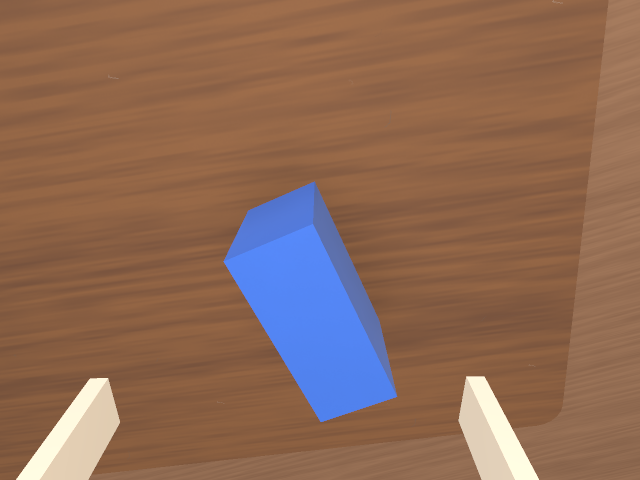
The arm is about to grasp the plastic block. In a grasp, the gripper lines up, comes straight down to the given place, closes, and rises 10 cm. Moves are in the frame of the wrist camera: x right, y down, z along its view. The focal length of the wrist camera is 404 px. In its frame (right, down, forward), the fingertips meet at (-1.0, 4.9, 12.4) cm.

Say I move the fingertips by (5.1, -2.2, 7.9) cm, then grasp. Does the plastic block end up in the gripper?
No

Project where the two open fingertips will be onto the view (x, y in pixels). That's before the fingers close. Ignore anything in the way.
(296, 294) and (508, 293)

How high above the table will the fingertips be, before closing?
2.4 cm

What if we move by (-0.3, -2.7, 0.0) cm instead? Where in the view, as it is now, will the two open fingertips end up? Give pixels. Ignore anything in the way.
(105, 311) and (452, 309)

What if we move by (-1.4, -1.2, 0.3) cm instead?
(74, 358) and (411, 356)
